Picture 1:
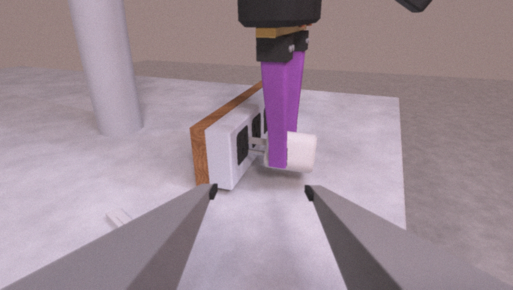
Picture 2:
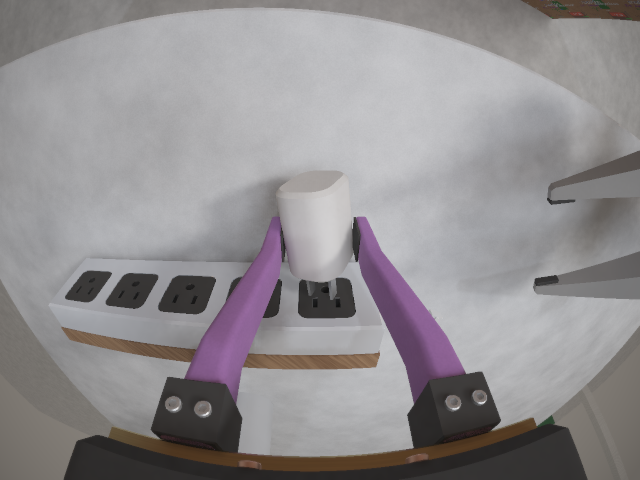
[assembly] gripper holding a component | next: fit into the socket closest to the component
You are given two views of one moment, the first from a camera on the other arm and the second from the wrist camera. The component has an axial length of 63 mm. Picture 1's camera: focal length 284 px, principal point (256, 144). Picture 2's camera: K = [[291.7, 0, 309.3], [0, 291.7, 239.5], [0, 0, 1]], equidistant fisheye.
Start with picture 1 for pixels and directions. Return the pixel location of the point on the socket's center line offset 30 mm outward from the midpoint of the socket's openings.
(272, 148)

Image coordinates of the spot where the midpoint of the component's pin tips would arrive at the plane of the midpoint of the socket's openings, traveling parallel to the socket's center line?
(243, 144)

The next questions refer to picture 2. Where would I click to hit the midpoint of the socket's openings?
(326, 296)

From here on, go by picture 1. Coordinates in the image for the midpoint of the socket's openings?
(243, 145)

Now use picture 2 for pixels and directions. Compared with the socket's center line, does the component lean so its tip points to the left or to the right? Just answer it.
right

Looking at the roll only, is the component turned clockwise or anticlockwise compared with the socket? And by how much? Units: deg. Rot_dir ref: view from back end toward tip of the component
clockwise, 25°

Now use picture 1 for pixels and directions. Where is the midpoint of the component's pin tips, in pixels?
(249, 145)

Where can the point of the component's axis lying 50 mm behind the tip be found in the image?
(300, 152)

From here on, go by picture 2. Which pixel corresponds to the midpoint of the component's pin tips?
(326, 289)

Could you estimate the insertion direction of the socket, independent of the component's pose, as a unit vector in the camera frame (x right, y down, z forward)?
[0.00, 0.84, 0.54]

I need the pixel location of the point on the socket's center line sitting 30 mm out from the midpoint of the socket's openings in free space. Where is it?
(328, 253)

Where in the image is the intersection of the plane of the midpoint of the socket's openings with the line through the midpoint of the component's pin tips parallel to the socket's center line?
(325, 297)

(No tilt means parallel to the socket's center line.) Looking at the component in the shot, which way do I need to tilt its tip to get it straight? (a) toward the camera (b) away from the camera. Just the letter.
b

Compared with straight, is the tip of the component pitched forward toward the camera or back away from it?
The tip is pitched forward toward the camera.

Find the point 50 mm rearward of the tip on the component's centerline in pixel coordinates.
(315, 206)

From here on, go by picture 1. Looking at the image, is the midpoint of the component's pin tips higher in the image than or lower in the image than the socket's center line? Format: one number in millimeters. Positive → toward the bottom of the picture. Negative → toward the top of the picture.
-1

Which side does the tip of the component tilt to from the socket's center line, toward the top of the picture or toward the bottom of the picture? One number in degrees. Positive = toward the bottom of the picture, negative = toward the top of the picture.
-1
